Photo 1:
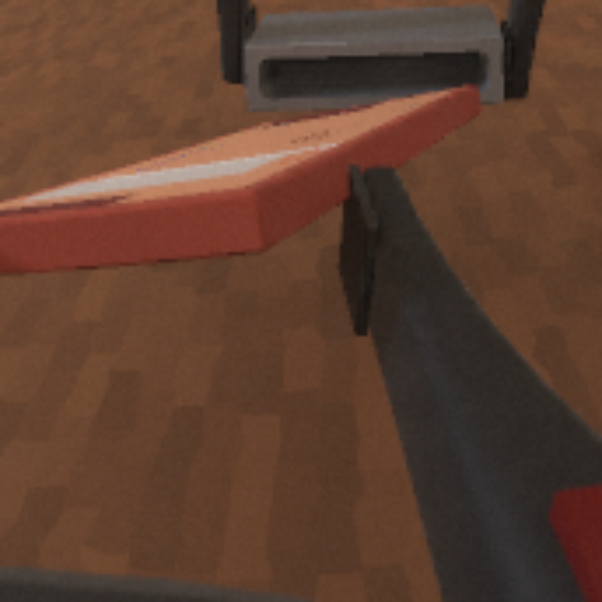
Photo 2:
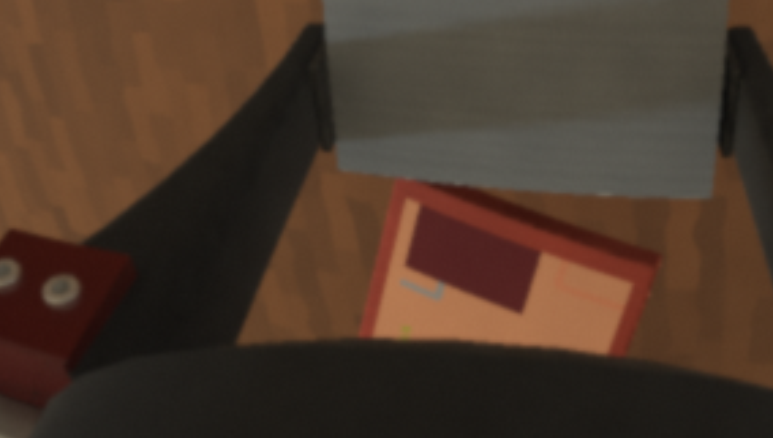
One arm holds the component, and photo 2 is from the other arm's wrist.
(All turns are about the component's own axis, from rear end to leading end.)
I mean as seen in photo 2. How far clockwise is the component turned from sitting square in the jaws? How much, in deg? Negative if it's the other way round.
+12

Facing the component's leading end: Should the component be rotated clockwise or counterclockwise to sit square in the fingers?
Counterclockwise
